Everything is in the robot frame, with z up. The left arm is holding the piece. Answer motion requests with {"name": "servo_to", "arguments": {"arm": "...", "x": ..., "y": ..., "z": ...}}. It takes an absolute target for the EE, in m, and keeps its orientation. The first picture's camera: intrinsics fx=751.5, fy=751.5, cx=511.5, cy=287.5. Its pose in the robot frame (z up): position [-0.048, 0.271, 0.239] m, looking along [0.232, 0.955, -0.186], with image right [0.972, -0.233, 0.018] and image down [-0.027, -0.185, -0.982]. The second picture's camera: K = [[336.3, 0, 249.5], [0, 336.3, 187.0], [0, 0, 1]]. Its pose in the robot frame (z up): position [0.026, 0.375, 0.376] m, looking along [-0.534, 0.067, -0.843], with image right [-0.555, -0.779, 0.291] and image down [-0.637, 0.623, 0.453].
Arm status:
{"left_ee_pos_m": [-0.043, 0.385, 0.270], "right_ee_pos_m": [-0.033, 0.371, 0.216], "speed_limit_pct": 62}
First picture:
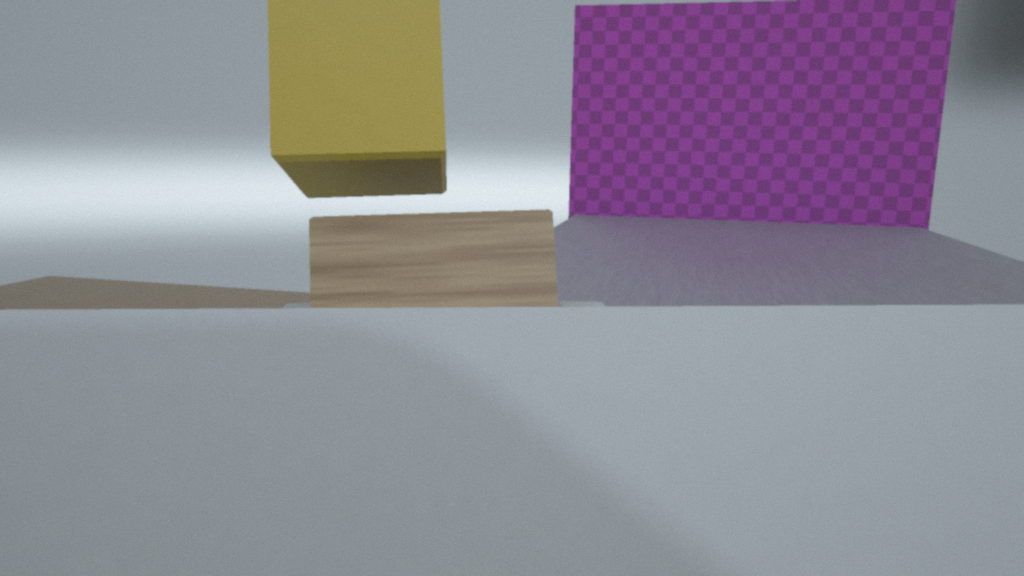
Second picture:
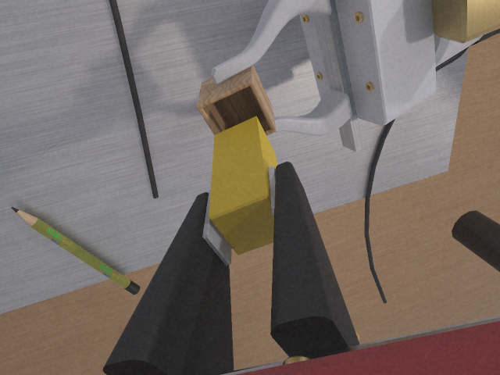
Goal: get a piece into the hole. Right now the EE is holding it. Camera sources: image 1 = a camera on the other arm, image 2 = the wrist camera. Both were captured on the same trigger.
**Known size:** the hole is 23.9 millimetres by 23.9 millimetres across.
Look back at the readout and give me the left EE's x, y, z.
[-0.043, 0.385, 0.270]
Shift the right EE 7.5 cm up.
{"name": "servo_to", "arguments": {"arm": "right", "x": -0.033, "y": 0.371, "z": 0.291}}
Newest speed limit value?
62%
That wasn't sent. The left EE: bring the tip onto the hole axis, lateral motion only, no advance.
{"name": "servo_to", "arguments": {"arm": "left", "x": -0.035, "y": 0.384, "z": 0.270}}
